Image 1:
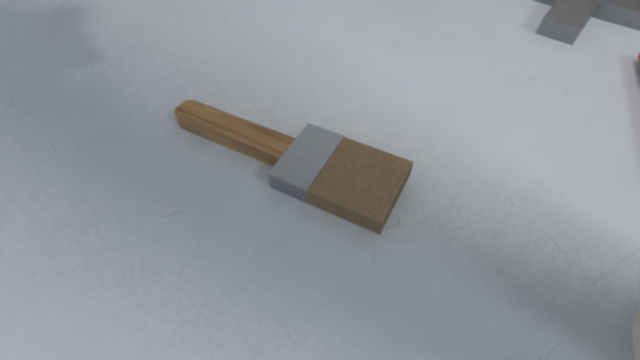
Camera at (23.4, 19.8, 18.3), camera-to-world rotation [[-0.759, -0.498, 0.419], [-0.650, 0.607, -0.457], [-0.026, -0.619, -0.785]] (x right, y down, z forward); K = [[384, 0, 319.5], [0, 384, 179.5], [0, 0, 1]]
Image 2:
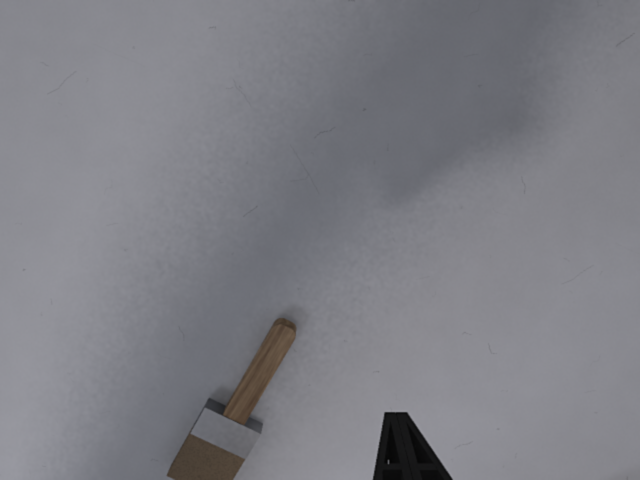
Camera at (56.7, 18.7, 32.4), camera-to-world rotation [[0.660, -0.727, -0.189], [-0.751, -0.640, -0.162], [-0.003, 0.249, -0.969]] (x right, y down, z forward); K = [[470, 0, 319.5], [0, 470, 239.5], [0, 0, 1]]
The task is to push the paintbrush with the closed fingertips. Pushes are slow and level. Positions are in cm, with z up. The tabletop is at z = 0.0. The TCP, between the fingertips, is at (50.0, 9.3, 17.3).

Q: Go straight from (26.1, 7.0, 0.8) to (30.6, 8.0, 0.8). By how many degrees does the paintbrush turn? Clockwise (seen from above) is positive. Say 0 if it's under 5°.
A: 0
